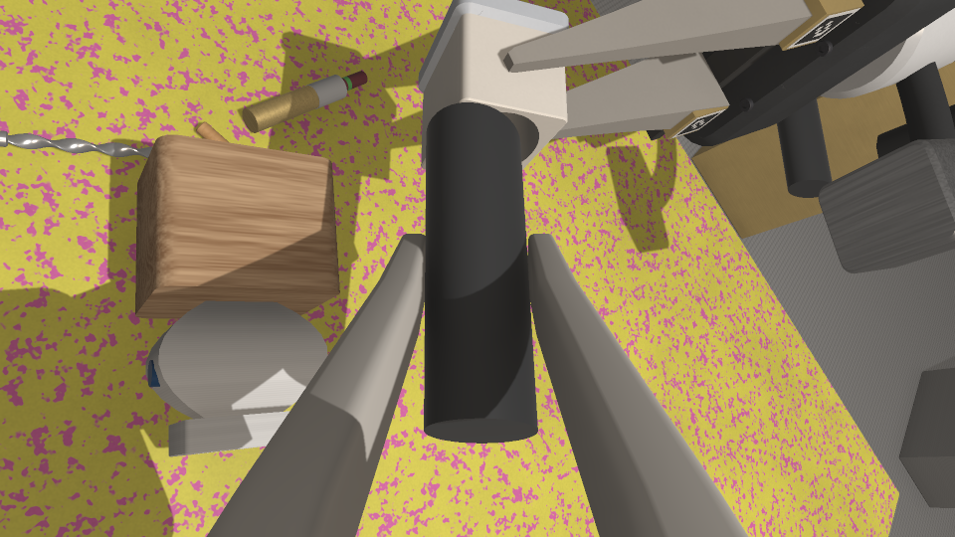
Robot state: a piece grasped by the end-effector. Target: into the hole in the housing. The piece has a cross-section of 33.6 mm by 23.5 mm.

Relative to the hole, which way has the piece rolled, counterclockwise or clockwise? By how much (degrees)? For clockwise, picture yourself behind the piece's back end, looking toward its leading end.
31° counterclockwise
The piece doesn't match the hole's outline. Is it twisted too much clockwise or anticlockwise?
anticlockwise
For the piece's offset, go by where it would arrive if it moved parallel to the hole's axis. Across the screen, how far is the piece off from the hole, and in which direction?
4 mm to the left
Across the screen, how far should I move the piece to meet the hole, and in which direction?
4 mm to the right
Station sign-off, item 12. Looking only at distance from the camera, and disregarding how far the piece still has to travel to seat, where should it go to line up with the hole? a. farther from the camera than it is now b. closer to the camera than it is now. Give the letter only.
a
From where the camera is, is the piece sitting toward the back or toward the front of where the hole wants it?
front
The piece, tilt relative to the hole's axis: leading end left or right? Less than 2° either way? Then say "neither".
neither
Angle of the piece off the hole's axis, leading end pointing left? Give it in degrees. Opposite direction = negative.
1
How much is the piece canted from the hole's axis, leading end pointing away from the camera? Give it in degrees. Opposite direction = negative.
5
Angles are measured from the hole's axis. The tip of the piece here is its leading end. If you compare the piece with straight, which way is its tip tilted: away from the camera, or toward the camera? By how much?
Away from the camera, 5 degrees
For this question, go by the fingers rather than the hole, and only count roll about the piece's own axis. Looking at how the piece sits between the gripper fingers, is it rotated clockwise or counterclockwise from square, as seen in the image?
Counterclockwise
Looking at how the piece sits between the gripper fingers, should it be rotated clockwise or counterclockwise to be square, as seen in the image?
Clockwise
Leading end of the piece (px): (474, 143)
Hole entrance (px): (489, 146)
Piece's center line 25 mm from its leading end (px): (476, 231)
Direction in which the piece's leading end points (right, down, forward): [-0.02, -0.92, 0.39]
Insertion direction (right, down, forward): [0.00, -0.95, 0.31]
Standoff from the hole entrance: 2 mm
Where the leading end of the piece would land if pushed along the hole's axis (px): (474, 137)
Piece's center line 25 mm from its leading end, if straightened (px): (473, 235)
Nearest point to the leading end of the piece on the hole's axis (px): (489, 151)
